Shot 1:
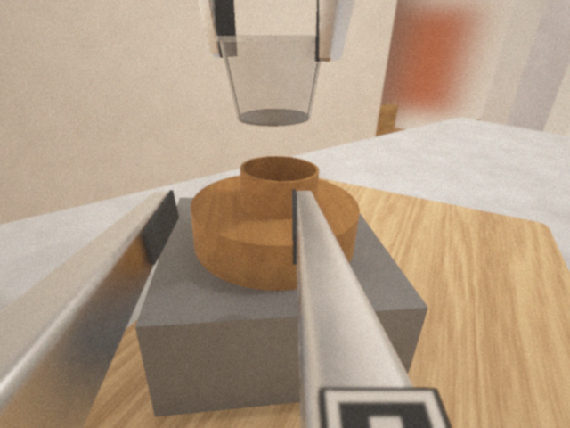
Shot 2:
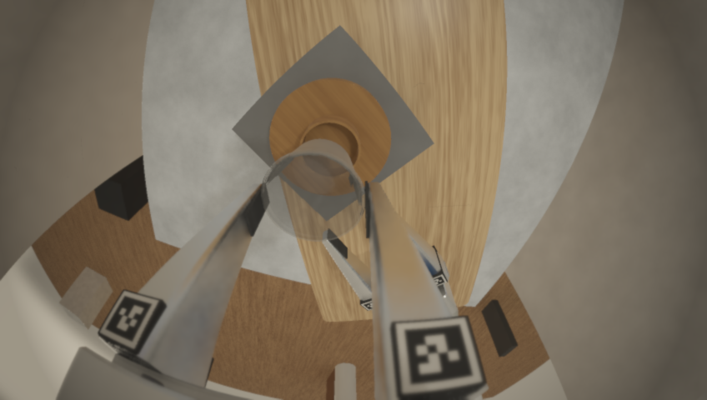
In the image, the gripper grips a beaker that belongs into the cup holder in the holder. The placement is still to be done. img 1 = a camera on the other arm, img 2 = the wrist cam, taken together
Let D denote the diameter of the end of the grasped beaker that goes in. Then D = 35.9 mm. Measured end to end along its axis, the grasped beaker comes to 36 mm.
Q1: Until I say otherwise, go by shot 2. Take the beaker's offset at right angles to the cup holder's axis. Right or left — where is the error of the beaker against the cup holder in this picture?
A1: Left
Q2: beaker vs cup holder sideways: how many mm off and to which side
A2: 2.8 mm, left
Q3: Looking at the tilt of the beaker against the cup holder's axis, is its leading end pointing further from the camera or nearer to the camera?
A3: Nearer
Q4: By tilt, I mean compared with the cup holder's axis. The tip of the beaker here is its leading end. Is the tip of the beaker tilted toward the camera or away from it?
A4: toward
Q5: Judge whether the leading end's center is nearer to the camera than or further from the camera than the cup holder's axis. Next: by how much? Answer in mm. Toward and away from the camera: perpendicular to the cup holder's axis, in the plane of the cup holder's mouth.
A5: 2.6 mm further
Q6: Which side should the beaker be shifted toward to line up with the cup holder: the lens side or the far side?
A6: the lens side
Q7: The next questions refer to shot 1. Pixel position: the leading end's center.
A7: (273, 117)
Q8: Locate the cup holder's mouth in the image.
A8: (279, 167)
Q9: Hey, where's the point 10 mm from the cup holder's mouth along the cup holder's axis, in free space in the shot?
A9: (280, 149)
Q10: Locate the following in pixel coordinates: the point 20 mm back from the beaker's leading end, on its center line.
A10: (273, 73)
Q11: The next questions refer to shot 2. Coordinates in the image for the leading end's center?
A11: (321, 168)
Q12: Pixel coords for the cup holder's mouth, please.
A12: (329, 150)
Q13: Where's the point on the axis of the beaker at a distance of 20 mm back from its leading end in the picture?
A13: (316, 184)
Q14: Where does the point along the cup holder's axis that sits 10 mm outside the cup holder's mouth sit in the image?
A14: (328, 155)
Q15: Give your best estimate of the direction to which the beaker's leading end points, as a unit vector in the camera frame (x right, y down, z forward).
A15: [0.01, -0.54, 0.84]
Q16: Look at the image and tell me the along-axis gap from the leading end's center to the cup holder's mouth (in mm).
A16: 25.6
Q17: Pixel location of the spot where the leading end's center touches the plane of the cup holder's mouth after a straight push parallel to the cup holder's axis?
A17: (324, 153)
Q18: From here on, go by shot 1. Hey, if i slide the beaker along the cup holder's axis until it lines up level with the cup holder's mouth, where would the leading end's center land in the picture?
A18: (272, 167)
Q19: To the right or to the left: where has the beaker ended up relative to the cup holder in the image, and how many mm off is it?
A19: To the left, 3.8 mm
